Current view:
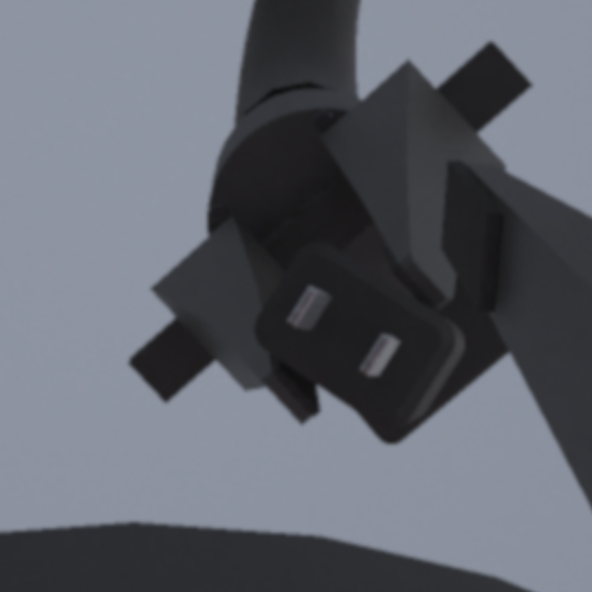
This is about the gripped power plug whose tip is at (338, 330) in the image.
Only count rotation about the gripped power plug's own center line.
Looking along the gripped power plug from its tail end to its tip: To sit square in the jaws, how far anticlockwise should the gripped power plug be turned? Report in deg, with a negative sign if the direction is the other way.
+17.1
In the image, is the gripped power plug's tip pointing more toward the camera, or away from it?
toward
